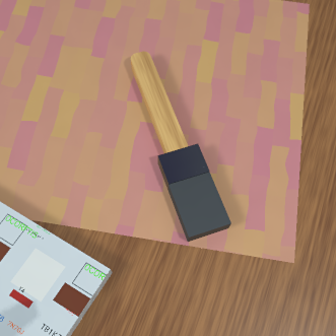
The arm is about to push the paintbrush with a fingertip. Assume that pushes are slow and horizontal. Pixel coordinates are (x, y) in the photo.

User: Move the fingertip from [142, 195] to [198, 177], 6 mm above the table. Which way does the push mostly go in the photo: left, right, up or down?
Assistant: right

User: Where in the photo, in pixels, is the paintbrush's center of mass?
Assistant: [176, 150]

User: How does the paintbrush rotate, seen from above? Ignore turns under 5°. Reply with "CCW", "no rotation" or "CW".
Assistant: CCW
